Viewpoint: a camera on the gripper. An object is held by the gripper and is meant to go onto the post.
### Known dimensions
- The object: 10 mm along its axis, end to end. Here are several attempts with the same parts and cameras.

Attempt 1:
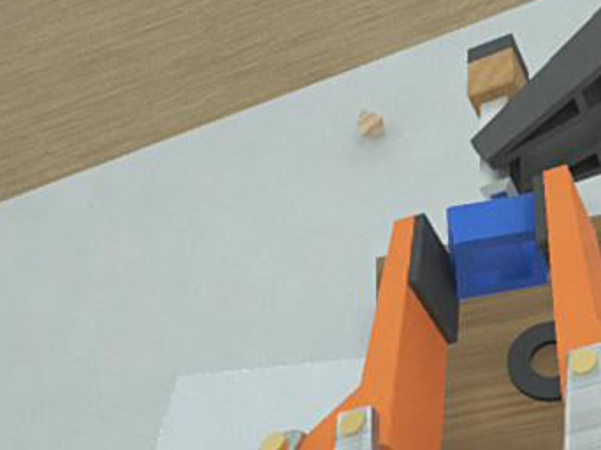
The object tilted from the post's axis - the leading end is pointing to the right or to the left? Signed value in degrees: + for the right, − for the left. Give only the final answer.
-12
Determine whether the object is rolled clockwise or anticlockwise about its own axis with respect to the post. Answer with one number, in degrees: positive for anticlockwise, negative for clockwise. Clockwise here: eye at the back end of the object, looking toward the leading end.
-21
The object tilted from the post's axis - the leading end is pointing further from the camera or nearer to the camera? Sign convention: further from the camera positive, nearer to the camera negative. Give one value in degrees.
-11
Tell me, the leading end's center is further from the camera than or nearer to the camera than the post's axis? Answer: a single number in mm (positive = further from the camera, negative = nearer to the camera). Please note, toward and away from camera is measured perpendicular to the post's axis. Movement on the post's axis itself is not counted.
-0.9
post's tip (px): (500,199)
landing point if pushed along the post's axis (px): (492,196)
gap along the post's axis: 11.7 mm

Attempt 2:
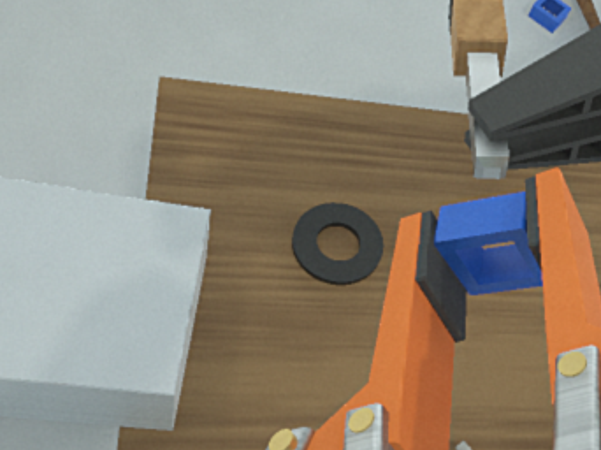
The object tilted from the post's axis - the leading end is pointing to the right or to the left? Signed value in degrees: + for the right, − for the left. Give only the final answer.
10
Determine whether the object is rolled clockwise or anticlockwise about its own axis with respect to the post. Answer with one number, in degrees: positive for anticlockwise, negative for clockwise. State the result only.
28
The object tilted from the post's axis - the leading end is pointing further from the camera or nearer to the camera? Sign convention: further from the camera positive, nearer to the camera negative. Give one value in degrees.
2
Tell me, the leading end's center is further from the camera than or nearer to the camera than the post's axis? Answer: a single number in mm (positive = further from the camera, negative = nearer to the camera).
-3.3
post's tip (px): (491,173)
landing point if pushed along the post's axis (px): (493,163)
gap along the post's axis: 18.5 mm

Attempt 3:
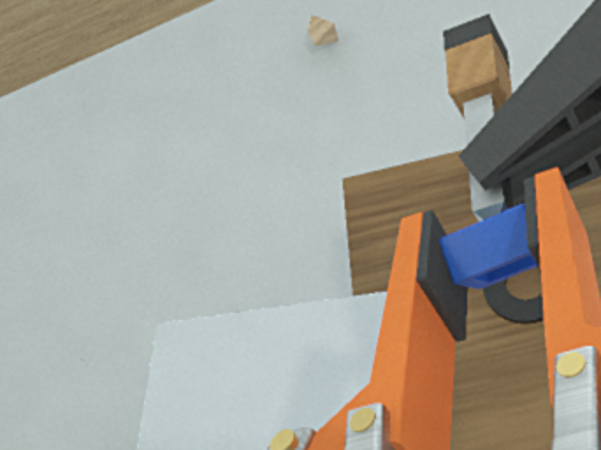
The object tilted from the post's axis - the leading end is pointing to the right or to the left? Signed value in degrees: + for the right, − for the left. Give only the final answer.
-14
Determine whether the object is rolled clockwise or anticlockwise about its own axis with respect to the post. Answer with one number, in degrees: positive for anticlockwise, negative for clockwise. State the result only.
0
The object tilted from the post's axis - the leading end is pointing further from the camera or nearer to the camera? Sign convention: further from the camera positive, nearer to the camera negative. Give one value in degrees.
-26
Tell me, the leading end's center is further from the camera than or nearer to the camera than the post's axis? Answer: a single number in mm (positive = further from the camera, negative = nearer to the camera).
-5.2
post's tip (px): (494,222)
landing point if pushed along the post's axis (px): (491,207)
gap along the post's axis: 5.7 mm

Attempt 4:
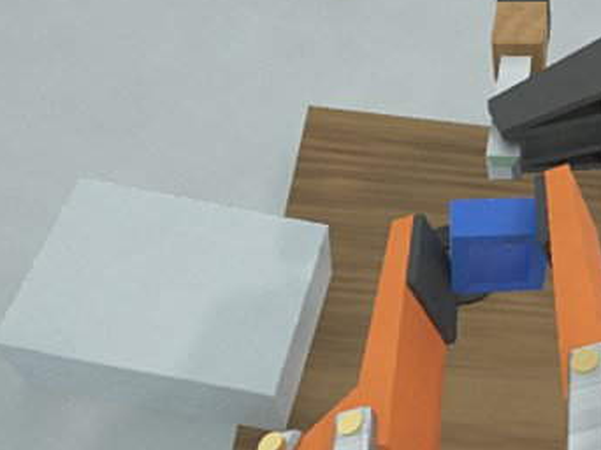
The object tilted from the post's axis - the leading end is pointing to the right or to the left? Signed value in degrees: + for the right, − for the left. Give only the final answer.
-11
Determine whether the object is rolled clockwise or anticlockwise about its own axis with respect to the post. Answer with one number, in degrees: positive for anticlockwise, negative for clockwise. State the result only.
-7
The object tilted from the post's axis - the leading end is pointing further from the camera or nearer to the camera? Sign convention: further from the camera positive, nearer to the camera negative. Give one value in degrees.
0
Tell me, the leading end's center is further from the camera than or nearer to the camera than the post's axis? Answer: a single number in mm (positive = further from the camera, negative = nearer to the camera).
1.5
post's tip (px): (503,173)
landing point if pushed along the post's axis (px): (502,177)
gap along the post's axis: 15.2 mm

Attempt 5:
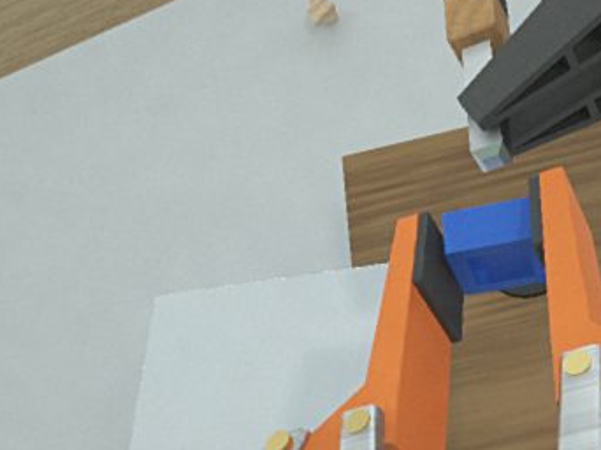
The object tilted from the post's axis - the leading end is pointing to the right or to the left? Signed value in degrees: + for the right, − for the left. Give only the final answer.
-1
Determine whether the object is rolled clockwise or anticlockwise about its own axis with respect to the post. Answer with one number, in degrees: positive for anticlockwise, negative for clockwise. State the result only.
-10
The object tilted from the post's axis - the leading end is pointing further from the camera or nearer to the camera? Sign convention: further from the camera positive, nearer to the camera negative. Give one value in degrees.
-8
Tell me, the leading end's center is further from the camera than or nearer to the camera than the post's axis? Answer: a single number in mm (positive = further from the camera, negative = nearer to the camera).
4.2
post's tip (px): (493,162)
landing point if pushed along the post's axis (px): (490,175)
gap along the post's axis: 15.5 mm

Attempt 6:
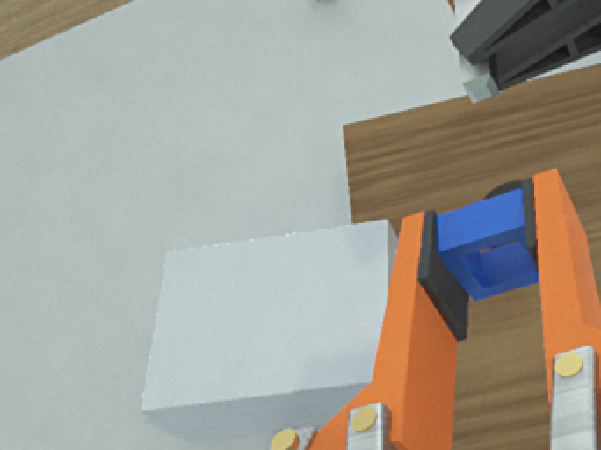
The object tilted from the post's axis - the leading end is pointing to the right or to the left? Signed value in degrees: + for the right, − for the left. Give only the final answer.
0
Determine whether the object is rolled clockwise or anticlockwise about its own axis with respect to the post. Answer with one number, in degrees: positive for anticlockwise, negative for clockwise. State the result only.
0
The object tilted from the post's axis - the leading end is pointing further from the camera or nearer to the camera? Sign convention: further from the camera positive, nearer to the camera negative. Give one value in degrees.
0
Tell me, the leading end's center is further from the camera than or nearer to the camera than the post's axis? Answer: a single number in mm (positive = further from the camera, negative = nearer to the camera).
0.0
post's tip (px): (481,93)
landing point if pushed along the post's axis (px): (481,93)
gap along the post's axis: 43.6 mm

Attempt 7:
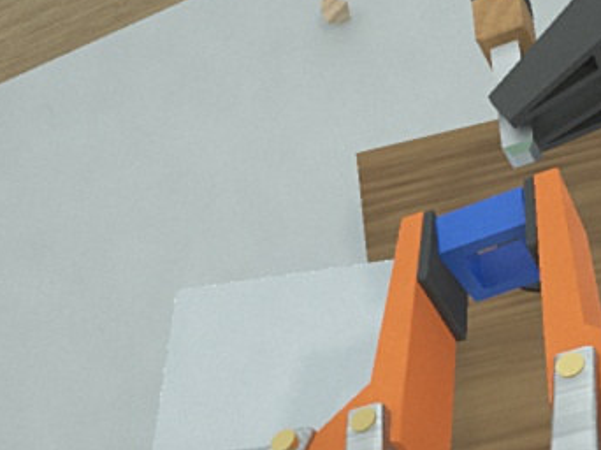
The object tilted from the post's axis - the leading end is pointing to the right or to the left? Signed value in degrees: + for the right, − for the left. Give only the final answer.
-3
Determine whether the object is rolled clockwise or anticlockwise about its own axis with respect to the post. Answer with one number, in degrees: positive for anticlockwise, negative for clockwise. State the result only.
0
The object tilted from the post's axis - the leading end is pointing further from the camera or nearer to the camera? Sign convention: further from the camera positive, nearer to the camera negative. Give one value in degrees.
1
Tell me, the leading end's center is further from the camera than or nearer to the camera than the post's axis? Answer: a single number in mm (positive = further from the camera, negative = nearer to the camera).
-1.0
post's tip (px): (524,158)
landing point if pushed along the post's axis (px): (487,160)
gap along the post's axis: 20.5 mm

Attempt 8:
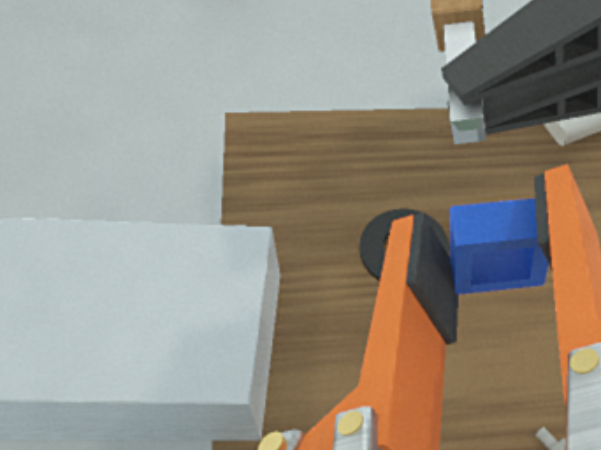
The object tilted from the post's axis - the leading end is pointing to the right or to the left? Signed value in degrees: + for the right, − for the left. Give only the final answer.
-4
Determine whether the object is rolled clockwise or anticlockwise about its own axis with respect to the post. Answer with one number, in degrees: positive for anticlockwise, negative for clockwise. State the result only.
-7
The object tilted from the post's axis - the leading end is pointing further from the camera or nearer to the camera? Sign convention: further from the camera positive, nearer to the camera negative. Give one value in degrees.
-5
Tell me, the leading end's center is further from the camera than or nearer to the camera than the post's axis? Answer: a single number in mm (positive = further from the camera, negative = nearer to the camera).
3.2
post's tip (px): (469,136)
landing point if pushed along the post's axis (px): (486,144)
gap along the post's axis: 25.7 mm
